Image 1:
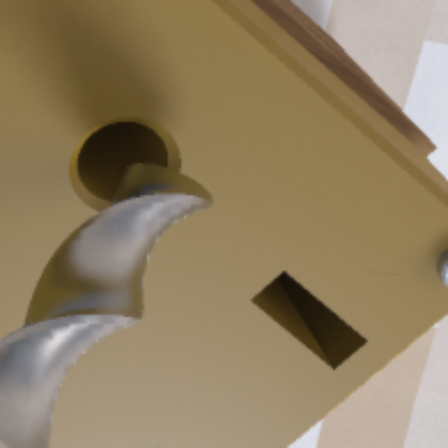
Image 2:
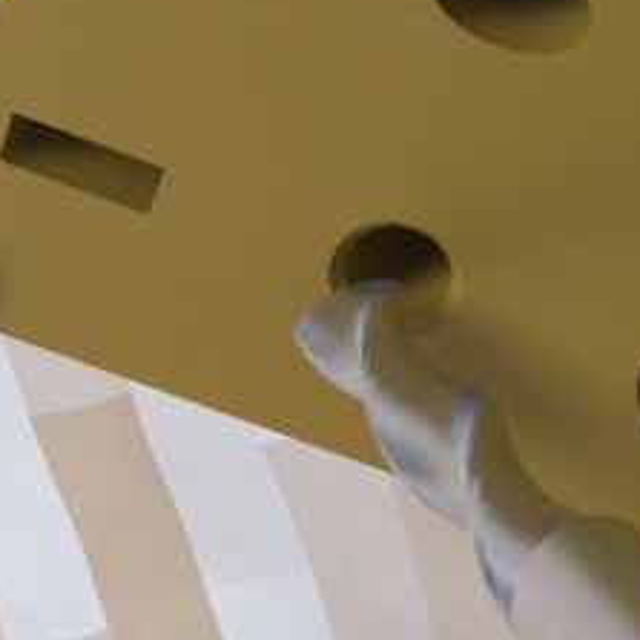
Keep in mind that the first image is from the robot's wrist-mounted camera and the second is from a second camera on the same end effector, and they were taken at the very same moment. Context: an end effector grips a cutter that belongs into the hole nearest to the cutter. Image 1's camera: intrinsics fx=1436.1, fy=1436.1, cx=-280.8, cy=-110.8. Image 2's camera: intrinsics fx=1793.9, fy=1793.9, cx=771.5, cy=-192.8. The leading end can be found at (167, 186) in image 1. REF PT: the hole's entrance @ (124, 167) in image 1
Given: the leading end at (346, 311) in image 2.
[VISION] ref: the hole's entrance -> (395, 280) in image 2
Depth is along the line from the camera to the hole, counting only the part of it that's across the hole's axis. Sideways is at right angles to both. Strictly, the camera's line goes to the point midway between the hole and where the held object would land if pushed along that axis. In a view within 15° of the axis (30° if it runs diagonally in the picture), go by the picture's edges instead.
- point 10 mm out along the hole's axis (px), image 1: (146, 208)
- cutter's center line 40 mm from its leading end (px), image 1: (45, 358)
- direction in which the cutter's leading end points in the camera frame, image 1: [0.55, -0.26, 0.79]
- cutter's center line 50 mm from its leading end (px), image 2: (536, 534)
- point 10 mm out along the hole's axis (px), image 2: (373, 337)
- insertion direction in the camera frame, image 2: [0.02, -0.30, 0.95]
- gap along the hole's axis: 4 mm
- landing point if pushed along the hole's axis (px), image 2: (356, 288)
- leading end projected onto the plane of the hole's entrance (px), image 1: (158, 169)

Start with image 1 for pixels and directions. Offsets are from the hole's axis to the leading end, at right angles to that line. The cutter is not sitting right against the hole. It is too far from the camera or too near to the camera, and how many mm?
Too far from the camera, by 2 mm.
